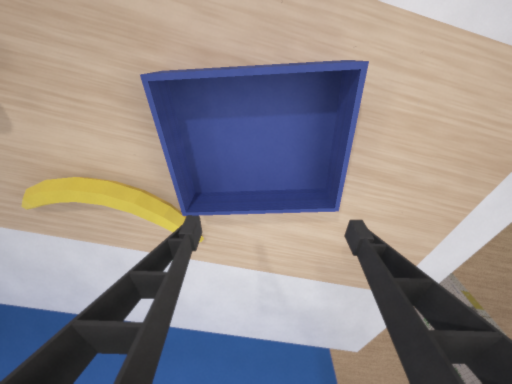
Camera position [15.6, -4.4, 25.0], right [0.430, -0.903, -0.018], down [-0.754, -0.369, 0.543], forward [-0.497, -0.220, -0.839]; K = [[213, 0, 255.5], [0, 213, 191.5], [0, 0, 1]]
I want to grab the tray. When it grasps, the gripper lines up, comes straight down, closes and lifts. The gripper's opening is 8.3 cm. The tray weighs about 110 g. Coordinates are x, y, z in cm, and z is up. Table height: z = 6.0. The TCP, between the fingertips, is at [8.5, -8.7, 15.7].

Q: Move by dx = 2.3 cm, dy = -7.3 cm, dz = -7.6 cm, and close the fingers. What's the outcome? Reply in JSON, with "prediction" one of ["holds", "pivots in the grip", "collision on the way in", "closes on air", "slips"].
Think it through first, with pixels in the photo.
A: Open fingertips: [306, 177] and [400, 179]
Their height above the table: 2.2 cm
Way in: clear.
The fingers overlap it by 1.5 cm from their tips.
Width at the pads: 0.4 cm
Once gripped, the pads press on it head-on.
Weight: about 110 g
Center of mass: [256, 143], 7.7 cm horizontally from the middle of where it's gripped
The pads can hold that.
Answer: {"prediction": "holds"}

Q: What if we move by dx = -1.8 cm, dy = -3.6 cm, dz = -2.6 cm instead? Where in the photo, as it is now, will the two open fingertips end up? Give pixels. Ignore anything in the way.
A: [247, 232] and [357, 235]

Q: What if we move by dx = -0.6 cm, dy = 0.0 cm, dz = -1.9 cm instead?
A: [205, 211] and [330, 214]

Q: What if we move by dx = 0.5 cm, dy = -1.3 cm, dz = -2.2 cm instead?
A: [230, 203] and [356, 206]

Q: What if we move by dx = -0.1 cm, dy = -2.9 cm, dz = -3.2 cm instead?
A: [249, 208] and [362, 211]

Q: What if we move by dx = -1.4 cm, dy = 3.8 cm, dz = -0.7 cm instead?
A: [135, 210] and [275, 213]

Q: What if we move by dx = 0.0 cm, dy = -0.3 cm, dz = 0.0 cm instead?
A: [205, 225] and [350, 229]

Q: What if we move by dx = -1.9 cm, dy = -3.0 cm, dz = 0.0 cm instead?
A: [236, 259] and [364, 263]

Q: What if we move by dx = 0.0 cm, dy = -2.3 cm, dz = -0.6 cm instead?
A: [239, 230] and [373, 234]
